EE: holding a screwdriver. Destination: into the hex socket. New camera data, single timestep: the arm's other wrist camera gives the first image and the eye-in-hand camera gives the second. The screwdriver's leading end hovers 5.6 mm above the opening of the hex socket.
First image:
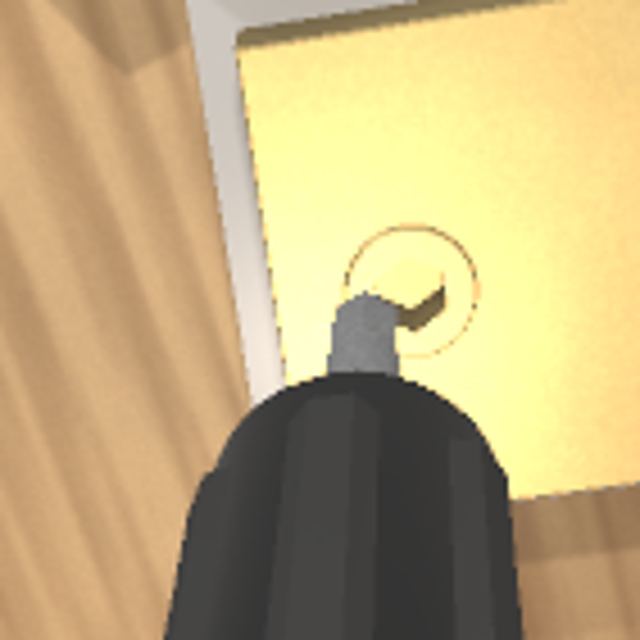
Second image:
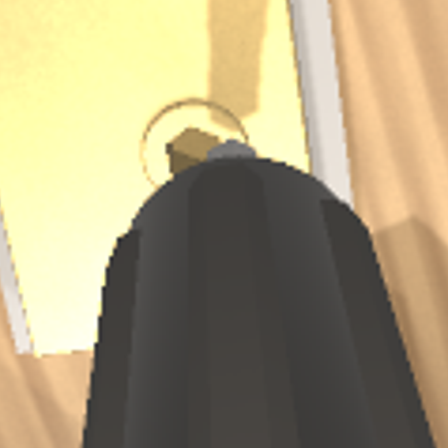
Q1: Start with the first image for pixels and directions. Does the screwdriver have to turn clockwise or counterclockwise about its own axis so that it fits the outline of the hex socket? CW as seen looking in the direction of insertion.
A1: Counterclockwise
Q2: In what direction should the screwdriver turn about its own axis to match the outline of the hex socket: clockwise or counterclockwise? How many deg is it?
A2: 7° counterclockwise
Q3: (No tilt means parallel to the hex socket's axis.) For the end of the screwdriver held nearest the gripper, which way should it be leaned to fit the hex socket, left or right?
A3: right
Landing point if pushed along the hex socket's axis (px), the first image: [363, 305]
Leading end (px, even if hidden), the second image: [232, 164]
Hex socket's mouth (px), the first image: [410, 294]
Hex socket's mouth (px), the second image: [195, 155]
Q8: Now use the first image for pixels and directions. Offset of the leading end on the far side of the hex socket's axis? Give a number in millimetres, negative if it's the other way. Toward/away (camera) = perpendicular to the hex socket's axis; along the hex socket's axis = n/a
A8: 0.5
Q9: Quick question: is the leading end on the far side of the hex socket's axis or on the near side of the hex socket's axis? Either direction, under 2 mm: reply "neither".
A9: neither
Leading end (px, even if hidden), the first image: [365, 322]
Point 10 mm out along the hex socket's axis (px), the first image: [415, 325]
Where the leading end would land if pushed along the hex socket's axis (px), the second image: [233, 147]
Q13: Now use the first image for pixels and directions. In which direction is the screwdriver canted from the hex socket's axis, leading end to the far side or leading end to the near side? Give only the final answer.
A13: Near side
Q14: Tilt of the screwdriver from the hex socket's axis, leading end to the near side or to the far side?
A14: Near side
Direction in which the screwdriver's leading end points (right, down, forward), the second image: [-0.02, -0.42, 0.91]
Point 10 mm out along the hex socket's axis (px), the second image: [192, 187]
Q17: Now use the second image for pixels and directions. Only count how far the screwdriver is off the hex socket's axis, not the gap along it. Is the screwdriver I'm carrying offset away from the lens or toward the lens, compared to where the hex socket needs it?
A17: It's offset toward the lens.
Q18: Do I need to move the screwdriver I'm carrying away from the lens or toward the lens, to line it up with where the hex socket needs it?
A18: I need to move it away from the lens.
